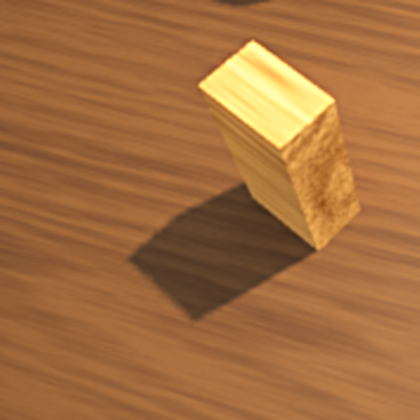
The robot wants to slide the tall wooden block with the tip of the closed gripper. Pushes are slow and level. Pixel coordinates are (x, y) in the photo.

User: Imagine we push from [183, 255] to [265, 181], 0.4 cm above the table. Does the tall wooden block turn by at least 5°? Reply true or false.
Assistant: true
